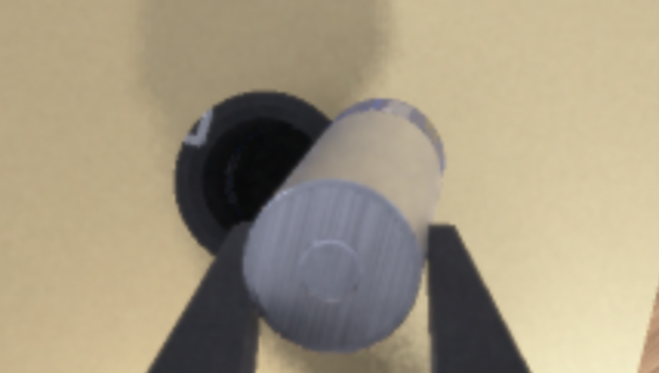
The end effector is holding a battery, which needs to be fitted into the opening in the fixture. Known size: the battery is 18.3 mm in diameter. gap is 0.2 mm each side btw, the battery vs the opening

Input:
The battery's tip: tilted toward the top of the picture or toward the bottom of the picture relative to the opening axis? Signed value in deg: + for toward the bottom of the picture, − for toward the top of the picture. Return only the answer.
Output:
-11
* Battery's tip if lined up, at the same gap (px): (261,180)
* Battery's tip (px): (382,159)
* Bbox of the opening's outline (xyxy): [200, 117, 325, 243]
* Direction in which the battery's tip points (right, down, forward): [0.08, -0.10, 0.99]

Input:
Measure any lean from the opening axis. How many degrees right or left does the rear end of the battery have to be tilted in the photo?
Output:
4° right.

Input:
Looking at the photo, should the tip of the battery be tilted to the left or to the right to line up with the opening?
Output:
To the left.
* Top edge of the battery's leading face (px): (381,97)
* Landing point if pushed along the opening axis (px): (382,160)
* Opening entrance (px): (263,180)

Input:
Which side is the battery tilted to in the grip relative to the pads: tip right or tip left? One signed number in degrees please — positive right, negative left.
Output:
+5

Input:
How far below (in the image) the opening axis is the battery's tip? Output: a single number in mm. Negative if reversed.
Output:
-3.0

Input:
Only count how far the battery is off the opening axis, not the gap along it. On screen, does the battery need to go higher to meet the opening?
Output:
No
